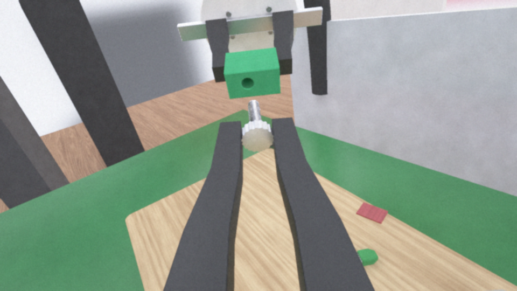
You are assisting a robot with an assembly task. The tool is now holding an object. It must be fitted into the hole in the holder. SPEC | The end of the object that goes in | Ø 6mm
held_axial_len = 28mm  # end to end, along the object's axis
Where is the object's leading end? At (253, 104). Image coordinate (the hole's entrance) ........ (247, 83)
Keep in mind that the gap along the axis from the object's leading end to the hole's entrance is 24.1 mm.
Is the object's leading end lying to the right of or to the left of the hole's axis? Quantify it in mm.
Right, 2.7 mm
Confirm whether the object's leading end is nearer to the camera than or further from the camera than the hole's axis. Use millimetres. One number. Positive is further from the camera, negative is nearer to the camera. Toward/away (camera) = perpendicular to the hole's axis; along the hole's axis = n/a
-2.6
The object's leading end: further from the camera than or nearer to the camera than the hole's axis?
Nearer
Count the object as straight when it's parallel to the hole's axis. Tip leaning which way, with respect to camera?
Away from the camera.
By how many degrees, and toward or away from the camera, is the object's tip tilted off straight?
3 degrees, away from the camera.
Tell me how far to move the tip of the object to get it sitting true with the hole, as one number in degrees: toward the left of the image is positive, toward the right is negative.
-2°
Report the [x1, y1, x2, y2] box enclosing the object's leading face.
[247, 100, 259, 109]
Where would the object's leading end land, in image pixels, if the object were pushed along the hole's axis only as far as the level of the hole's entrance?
(252, 79)
